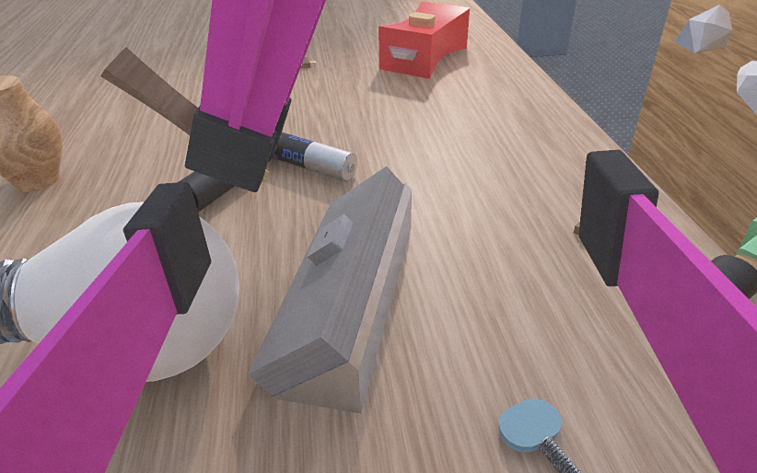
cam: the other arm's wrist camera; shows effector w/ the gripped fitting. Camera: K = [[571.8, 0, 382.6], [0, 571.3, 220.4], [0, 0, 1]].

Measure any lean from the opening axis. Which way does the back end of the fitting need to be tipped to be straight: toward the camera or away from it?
The back end needs to be tipped away from the camera.
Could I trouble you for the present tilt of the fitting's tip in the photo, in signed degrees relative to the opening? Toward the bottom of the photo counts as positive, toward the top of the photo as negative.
-8°
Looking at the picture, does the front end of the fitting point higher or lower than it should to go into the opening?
higher
